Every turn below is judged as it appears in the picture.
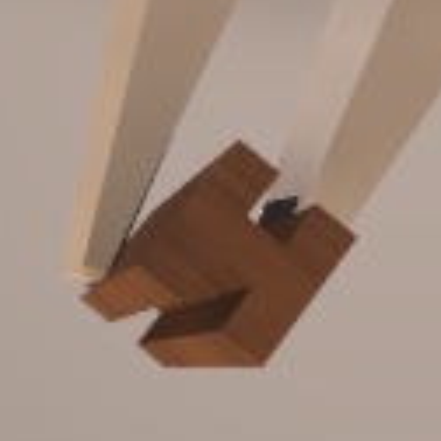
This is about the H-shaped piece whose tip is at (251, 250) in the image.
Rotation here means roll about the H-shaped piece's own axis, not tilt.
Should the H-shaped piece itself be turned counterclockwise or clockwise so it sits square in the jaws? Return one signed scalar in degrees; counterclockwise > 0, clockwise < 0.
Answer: 16
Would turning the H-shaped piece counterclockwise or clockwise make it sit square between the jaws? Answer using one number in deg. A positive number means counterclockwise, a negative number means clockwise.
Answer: 16
